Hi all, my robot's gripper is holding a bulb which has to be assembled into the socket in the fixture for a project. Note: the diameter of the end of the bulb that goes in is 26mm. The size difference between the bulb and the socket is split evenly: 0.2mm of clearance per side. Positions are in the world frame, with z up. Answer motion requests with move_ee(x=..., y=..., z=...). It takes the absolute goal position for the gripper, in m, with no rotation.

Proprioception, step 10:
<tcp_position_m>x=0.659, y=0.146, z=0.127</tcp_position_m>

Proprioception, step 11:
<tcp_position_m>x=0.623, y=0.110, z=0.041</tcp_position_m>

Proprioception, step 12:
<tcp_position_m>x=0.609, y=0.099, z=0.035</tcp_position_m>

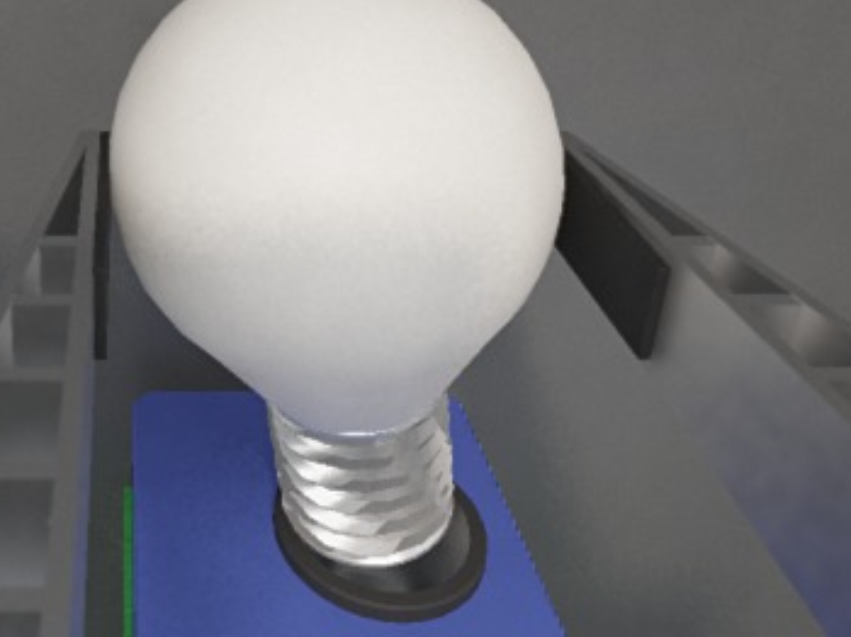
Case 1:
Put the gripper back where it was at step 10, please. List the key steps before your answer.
Now at x=0.609, y=0.099, z=0.035
Move by x=0.050, y=0.047, z=0.092
x: 0.609 + 0.050 = 0.659
y: 0.099 + 0.047 = 0.146
z: 0.035 + 0.092 = 0.127
Answer: move_ee(x=0.659, y=0.146, z=0.127)
